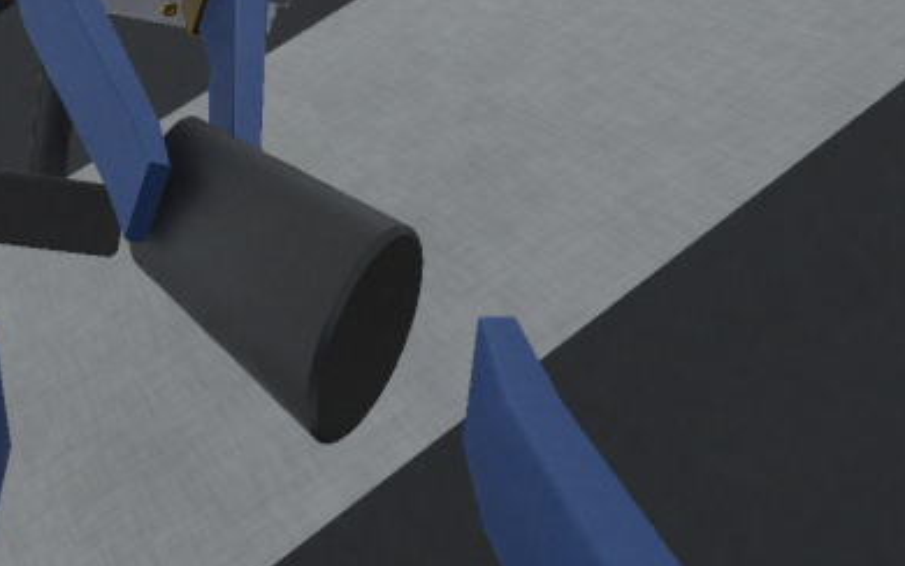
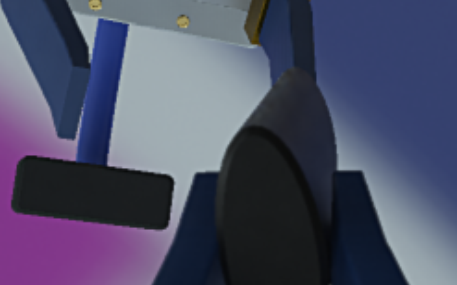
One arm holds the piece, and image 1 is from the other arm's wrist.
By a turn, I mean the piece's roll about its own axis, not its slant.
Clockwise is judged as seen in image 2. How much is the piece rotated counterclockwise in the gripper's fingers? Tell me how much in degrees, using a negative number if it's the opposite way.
9
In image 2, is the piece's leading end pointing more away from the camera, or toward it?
Away
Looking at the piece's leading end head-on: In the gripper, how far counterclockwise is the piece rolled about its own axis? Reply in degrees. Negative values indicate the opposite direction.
-9
